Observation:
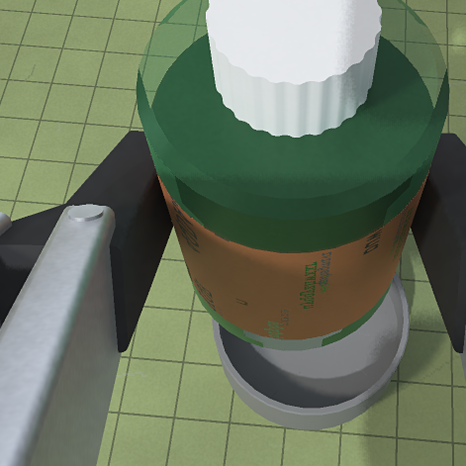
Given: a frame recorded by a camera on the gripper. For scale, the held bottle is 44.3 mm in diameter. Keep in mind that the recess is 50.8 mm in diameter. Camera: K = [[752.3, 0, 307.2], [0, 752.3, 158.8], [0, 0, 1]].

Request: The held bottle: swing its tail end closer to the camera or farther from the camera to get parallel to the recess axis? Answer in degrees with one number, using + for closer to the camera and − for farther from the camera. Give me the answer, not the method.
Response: 0
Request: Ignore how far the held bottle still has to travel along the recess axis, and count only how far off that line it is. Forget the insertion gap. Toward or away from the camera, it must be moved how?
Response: Away from the camera
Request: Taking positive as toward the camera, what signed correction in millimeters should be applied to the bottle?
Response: -3 mm
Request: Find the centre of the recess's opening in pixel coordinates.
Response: (311, 312)
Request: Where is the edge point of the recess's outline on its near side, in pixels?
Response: (307, 407)
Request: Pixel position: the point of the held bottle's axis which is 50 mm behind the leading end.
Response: (293, 124)
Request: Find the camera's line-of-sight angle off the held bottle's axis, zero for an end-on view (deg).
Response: 23°
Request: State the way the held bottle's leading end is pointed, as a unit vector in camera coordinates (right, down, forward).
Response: [-0.02, 0.50, 0.87]
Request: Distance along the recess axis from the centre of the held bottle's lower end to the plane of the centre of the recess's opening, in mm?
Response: 51 mm
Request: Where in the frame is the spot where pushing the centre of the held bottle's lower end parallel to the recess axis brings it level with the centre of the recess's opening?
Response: (291, 324)
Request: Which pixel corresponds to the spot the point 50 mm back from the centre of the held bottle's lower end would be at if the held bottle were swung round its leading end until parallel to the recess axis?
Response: (293, 124)
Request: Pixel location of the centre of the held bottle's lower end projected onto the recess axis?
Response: (317, 236)
